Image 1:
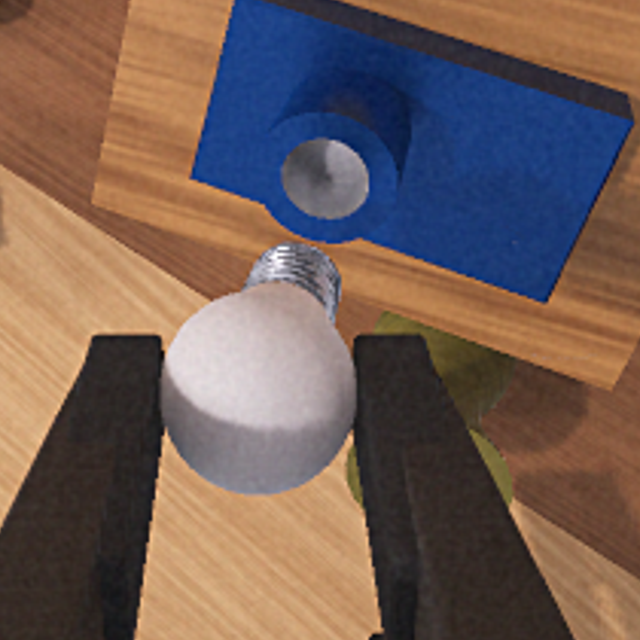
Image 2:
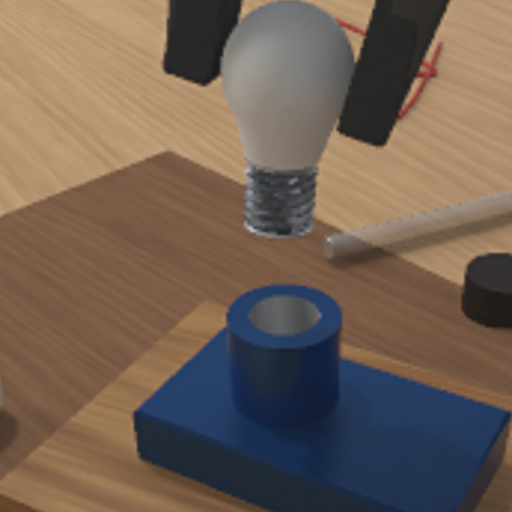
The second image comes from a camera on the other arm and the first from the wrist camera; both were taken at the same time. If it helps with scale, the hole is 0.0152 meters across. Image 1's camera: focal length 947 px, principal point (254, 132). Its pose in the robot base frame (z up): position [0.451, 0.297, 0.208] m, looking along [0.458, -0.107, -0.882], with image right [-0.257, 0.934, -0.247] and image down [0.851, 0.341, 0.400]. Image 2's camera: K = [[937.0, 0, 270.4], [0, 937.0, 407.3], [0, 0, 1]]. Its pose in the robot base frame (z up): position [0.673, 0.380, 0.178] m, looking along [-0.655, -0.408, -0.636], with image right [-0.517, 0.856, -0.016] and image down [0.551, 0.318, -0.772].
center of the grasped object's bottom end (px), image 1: (296, 281)
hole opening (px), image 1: (324, 179)
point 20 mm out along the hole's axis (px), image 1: (300, 238)
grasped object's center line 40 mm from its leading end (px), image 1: (239, 444)
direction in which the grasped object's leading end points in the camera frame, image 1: [0.20, -0.31, 0.93]
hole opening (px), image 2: (284, 314)
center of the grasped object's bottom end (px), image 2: (278, 226)
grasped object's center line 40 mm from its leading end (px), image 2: (292, 8)
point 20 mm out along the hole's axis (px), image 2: (283, 232)
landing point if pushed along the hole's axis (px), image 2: (279, 328)
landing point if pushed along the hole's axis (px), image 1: (325, 206)
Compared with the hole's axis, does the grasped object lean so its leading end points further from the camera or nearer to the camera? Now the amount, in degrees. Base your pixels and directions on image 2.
nearer, 5 degrees
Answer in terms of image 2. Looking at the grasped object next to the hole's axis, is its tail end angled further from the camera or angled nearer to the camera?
further
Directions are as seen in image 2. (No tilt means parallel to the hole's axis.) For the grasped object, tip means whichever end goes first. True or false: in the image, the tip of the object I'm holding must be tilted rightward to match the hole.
True
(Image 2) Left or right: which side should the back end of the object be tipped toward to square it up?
Left
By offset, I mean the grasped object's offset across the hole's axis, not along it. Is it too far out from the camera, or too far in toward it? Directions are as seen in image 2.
Too far in toward the camera, 5.1 mm.
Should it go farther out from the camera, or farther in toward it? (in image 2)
Farther out from the camera, 5.1 mm.
